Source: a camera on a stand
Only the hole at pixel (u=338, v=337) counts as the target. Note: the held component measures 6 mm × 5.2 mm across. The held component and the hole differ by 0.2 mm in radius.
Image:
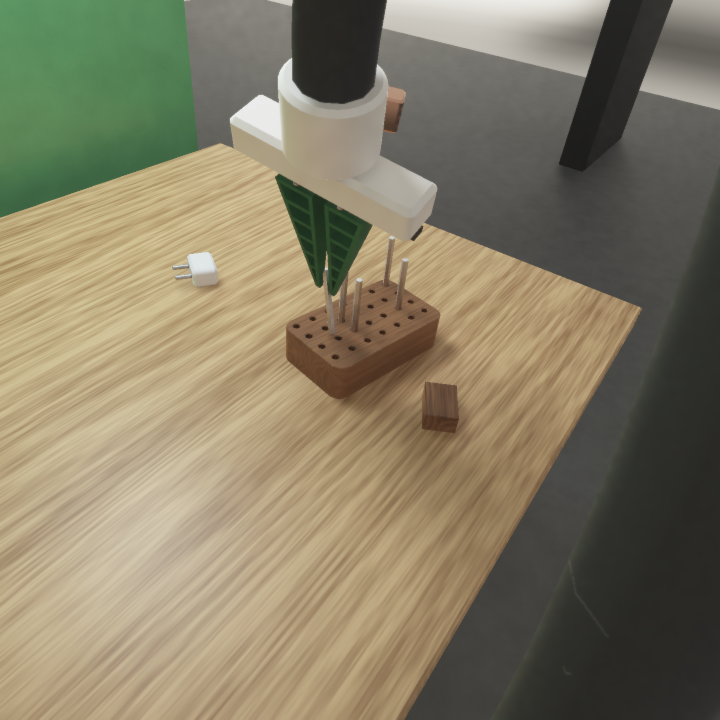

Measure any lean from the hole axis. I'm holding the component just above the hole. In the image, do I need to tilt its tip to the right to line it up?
No
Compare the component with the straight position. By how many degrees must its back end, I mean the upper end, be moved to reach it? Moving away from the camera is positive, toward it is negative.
-10.2°
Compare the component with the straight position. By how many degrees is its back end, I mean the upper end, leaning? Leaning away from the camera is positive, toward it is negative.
+10.2°
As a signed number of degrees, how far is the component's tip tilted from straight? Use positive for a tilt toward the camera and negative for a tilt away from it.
+10.2°
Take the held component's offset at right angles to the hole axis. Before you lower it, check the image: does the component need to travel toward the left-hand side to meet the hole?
No
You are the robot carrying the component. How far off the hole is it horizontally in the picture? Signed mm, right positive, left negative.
-5.7 mm
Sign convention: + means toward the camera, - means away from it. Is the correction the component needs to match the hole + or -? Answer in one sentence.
The correction is +.
